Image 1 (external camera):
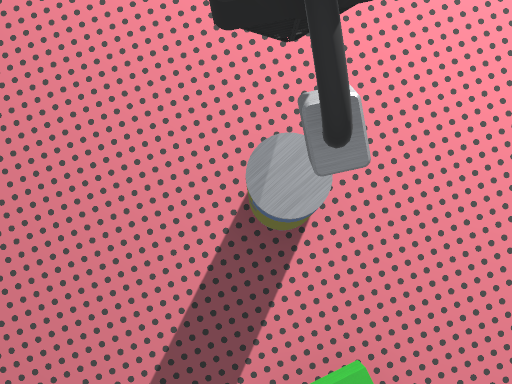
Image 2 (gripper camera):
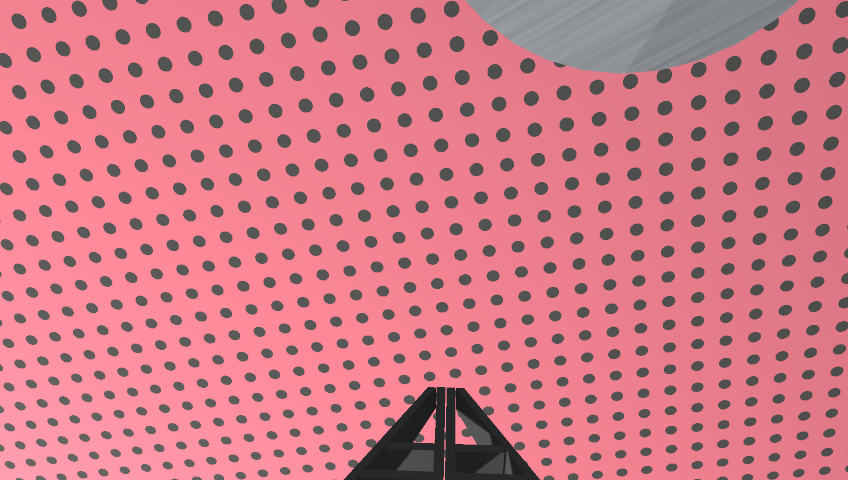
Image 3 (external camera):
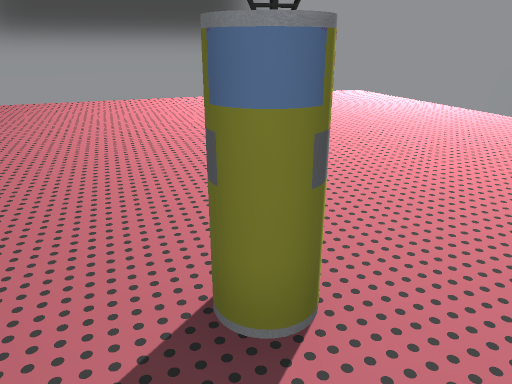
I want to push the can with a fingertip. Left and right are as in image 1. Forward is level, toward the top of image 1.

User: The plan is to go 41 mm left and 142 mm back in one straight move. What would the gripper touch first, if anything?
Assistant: The can
